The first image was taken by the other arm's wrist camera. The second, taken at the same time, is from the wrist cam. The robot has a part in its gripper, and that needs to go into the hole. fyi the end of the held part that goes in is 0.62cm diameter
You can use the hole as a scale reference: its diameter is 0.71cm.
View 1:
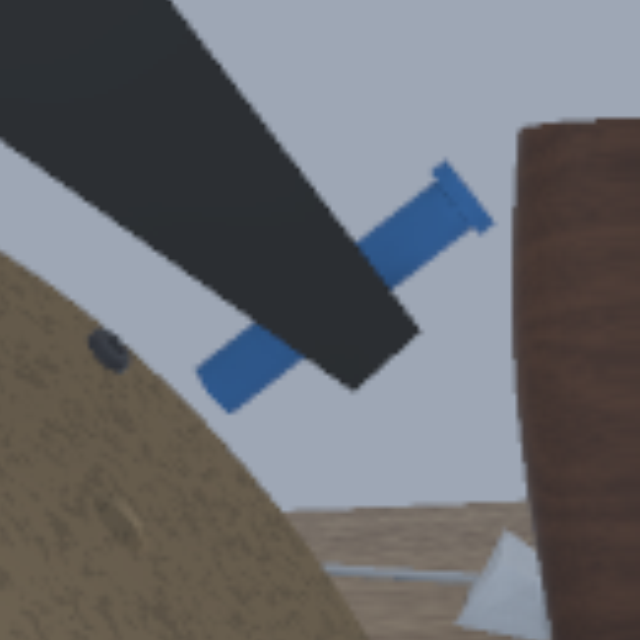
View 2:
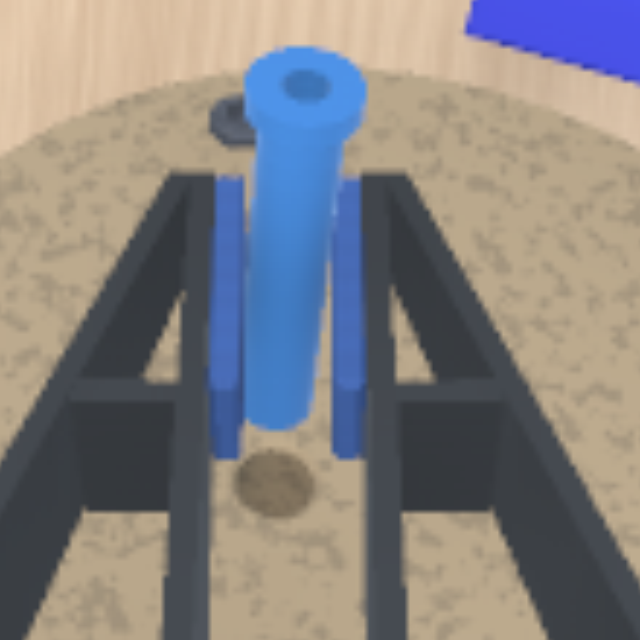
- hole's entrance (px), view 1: [122, 522]
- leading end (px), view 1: [214, 390]
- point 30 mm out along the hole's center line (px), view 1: [327, 343]
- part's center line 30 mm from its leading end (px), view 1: [442, 213]
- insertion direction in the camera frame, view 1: [-0.73, 0.63, 0.28]
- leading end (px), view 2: [274, 400]
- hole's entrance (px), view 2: [276, 479]
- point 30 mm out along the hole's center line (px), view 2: [333, 277]
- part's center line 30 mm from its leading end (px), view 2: [302, 125]
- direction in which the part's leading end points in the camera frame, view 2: [-0.08, 0.72, 0.69]
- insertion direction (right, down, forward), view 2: [-0.16, 0.64, 0.75]
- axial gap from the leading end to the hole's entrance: 17 mm
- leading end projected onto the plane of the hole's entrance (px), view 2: [245, 507]
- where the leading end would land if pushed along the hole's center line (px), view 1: [100, 491]

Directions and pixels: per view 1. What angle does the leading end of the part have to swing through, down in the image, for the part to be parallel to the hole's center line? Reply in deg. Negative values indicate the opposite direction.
3

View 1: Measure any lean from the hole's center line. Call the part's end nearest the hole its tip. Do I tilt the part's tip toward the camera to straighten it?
No.

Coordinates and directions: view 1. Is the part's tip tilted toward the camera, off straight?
Yes.

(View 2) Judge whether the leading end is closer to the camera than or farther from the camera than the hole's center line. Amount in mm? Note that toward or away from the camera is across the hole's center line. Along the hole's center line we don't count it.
closer, 4 mm
